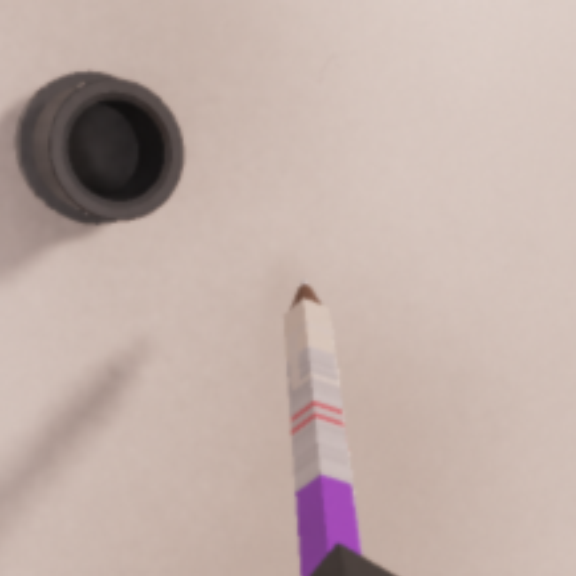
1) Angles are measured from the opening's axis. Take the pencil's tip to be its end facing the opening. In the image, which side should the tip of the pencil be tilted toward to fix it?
Left
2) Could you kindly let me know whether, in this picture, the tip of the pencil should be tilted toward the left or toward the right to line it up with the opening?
The tip should be tilted toward the left.
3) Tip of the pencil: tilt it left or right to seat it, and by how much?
Left by 12°
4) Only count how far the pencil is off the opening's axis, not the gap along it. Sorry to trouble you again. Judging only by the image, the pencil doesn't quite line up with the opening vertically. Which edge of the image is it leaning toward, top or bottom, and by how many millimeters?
Bottom, 18.7 mm
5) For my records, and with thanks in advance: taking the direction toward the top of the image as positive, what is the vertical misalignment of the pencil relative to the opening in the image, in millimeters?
-18.7 mm
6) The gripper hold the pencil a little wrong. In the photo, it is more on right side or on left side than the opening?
Right side
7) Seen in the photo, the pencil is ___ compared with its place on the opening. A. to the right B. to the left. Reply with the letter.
A
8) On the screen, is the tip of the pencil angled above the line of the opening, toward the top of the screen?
Yes
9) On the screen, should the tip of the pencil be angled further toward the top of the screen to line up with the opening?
No
